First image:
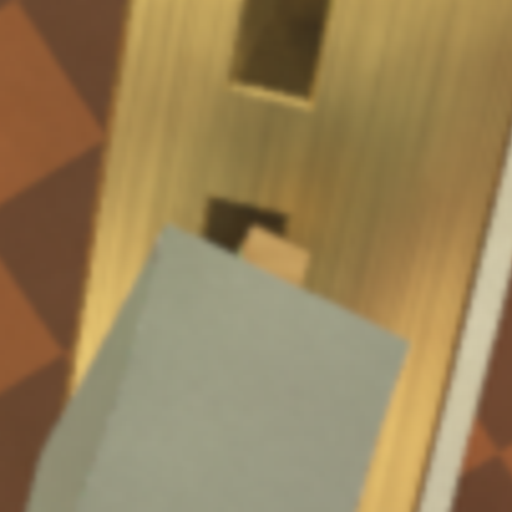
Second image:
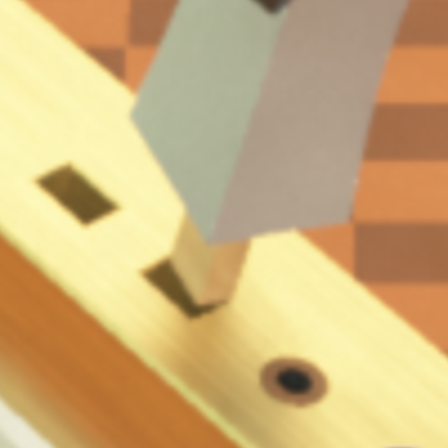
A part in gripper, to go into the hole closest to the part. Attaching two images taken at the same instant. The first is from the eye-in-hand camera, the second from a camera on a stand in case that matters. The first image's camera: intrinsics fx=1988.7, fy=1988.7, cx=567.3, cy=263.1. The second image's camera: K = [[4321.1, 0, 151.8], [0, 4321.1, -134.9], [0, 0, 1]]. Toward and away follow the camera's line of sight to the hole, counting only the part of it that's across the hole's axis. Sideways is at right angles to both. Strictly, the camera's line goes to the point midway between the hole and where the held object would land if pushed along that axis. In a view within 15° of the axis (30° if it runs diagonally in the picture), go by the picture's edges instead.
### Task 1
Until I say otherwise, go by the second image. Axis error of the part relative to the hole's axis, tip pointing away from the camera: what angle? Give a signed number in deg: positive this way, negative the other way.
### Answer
0
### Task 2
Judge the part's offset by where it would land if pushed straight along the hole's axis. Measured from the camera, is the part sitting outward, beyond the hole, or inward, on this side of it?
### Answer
Outward
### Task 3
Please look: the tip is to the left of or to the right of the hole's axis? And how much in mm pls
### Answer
Right, 1.5 mm
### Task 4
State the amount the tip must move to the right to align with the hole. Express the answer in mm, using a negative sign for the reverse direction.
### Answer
-1.5
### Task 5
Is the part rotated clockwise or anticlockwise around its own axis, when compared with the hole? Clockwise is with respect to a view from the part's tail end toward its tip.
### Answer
Clockwise
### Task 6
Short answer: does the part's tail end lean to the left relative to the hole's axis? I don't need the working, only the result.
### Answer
No
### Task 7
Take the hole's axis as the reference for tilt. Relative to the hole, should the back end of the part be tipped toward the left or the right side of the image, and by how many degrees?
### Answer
Toward the left side, 5 degrees
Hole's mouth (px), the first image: (238, 260)
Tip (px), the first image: (259, 276)
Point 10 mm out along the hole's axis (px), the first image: (208, 325)
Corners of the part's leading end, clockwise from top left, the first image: (254, 223), (309, 250), (264, 327), (210, 301)
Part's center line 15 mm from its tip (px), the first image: (224, 394)
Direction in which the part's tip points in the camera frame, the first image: [0.01, -0.48, 0.88]
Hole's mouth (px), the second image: (184, 285)
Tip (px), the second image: (200, 279)
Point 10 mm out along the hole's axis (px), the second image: (199, 213)
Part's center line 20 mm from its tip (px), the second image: (247, 136)
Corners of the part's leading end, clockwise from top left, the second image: (167, 258), (203, 252), (233, 300), (197, 306)
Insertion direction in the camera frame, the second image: [-0.15, 0.79, 0.60]
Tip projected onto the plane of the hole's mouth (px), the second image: (199, 282)
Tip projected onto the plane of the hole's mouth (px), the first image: (261, 273)
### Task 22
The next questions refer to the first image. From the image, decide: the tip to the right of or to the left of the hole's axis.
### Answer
Right
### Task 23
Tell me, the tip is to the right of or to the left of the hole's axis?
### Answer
Right
